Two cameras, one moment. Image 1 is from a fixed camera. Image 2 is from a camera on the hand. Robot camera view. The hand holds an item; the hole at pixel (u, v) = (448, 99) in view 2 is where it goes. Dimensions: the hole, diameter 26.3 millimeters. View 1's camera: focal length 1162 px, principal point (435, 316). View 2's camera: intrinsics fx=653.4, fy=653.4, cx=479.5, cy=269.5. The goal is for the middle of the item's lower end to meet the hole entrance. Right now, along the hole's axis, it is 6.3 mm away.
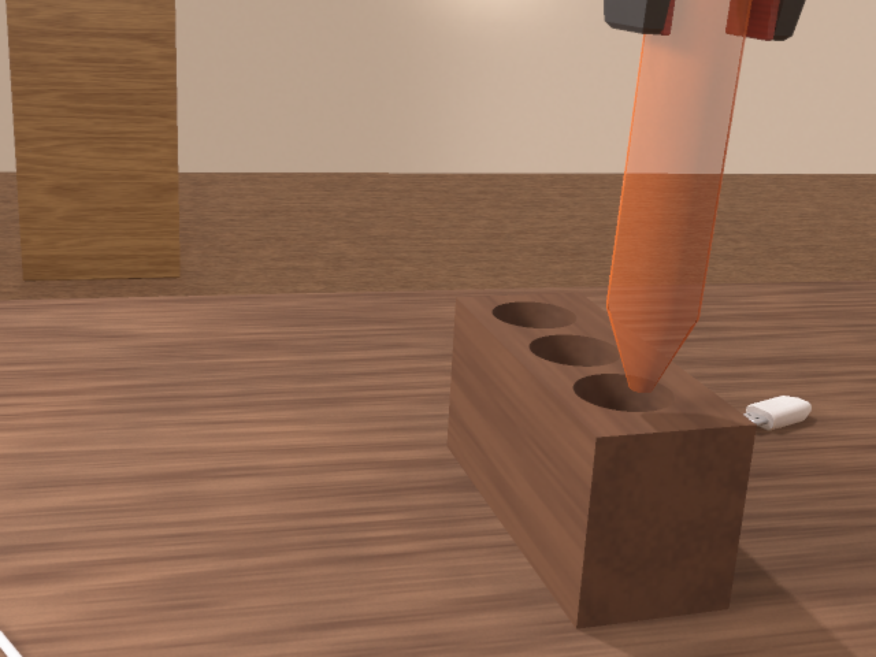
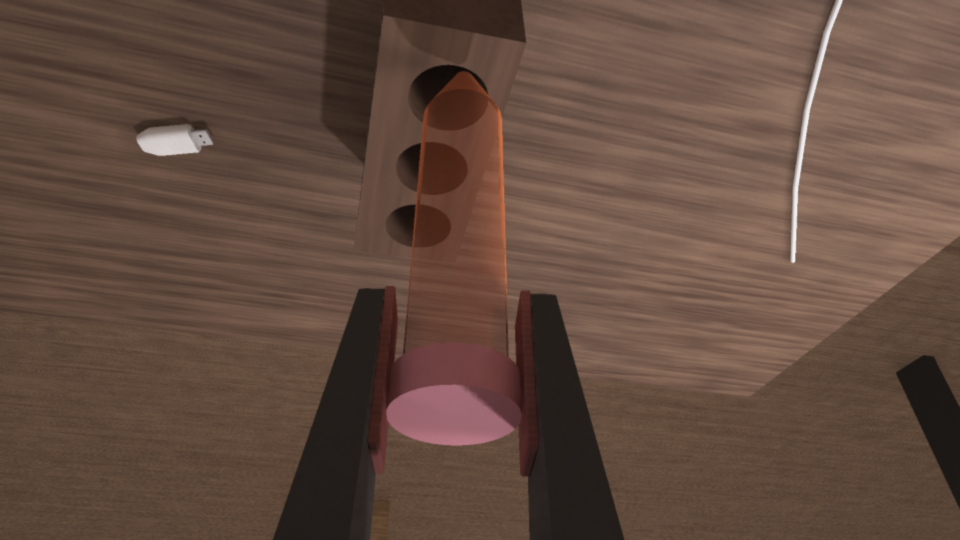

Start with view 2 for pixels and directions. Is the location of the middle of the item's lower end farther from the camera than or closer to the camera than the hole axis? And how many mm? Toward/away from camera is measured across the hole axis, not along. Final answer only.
12 mm closer
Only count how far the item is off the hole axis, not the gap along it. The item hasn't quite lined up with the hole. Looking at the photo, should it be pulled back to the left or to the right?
It should be pulled back to the left.
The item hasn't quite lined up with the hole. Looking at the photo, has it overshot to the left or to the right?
It has overshot to the right.
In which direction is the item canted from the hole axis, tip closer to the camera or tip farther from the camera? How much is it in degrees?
1 degree farther
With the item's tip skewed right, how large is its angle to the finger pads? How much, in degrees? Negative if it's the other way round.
0
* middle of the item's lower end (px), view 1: (640, 388)
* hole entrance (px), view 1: (623, 392)
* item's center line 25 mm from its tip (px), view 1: (655, 292)
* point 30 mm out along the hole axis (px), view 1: (635, 281)
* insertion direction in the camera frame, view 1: [-0.05, 0.95, 0.31]
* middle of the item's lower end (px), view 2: (463, 79)
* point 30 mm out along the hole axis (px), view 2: (448, 162)
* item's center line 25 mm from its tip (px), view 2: (462, 132)
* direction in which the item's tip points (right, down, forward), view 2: [0.00, -0.78, 0.62]
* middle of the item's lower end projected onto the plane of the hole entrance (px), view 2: (463, 66)
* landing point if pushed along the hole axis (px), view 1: (637, 412)
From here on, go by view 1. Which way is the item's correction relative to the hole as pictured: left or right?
Left
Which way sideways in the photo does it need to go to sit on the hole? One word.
left
